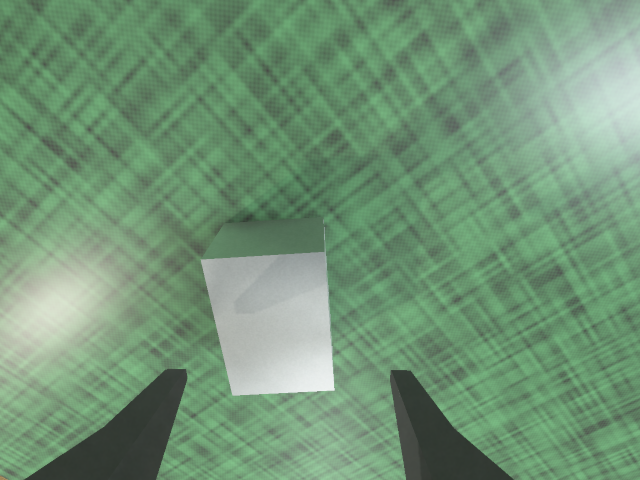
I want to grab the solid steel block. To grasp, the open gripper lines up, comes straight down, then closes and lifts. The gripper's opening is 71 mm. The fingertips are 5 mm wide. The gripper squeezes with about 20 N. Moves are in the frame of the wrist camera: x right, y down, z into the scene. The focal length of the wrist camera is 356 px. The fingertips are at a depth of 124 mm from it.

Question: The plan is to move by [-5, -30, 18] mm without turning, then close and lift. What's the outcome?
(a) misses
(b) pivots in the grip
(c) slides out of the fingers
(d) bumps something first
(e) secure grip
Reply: e

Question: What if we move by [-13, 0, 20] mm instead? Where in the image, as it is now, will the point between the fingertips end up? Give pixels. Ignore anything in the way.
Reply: [261, 355]

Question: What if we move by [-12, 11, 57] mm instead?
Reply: [274, 354]

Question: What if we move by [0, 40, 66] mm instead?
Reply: [299, 401]

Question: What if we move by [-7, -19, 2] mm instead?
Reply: [270, 317]

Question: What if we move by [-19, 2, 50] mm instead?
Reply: [258, 339]

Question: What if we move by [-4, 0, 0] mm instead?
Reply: [278, 373]

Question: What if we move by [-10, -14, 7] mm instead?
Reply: [264, 328]
